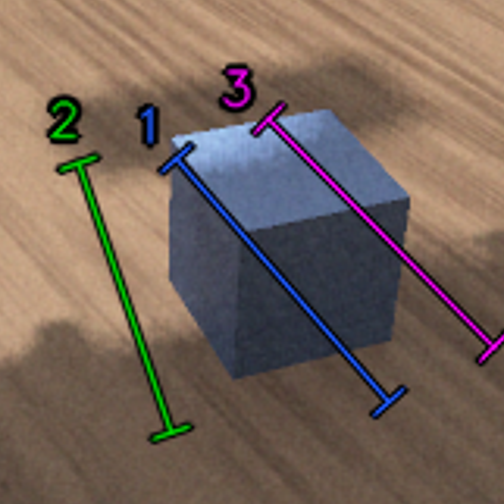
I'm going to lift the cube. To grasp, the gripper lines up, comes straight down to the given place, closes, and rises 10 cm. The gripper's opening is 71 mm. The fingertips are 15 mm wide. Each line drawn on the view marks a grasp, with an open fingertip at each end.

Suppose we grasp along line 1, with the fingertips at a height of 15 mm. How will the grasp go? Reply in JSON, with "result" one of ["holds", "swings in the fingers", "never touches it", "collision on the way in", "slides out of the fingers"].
{"result": "holds"}
